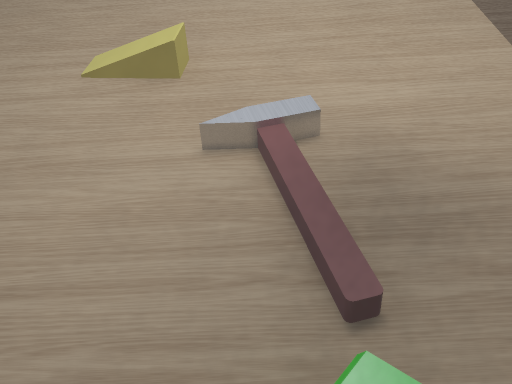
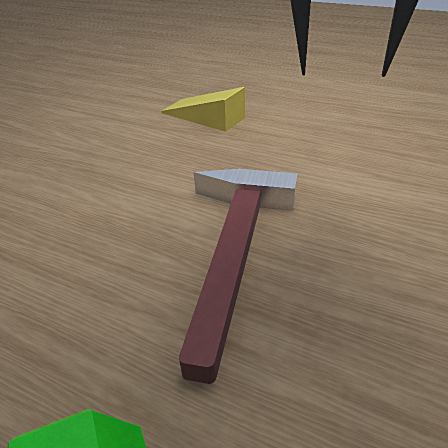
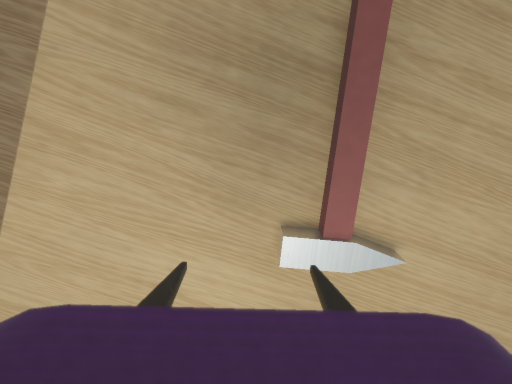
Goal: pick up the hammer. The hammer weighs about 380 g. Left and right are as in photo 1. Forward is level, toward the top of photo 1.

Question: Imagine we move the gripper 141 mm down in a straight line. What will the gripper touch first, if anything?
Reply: The table
